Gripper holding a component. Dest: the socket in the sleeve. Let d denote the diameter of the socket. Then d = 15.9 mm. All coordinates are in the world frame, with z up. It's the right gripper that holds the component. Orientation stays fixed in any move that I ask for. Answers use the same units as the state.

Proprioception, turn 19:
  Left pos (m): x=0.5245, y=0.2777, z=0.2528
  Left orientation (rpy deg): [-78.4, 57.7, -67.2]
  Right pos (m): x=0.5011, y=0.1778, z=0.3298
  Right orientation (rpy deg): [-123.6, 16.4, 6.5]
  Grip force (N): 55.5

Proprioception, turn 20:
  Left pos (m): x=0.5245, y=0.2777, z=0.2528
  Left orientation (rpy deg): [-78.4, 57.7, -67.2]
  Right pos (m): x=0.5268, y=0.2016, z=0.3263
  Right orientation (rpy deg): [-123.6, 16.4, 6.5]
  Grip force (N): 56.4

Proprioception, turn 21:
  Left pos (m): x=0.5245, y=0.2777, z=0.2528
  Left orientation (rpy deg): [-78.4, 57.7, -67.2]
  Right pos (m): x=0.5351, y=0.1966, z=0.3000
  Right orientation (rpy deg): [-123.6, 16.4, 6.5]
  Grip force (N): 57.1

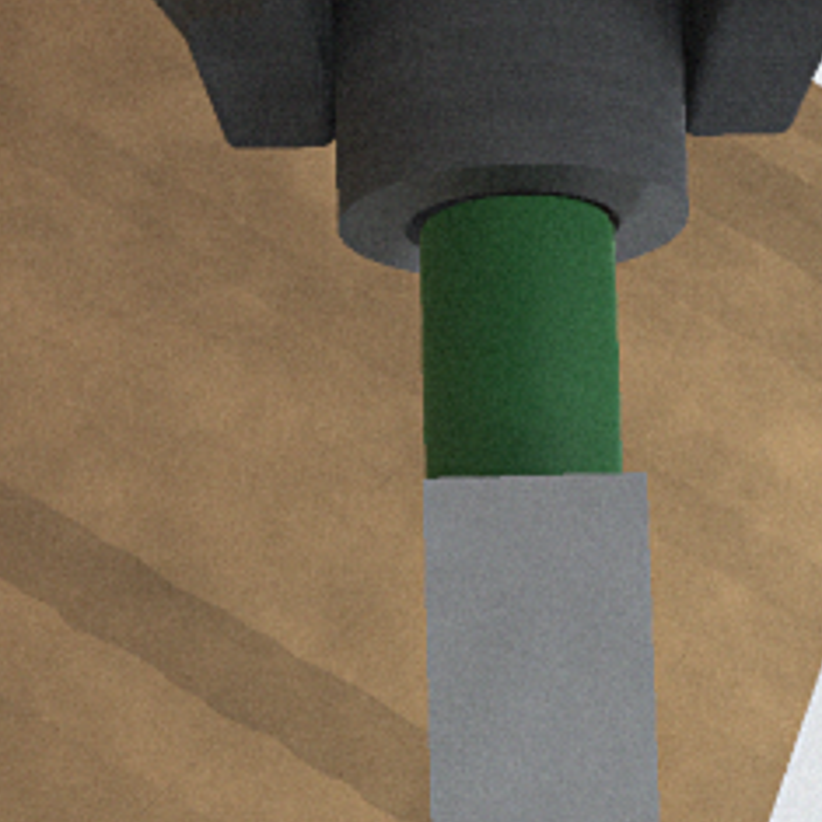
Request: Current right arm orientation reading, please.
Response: [-123.6, 16.4, 6.5]
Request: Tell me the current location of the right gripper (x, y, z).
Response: x=0.5351, y=0.1966, z=0.3000
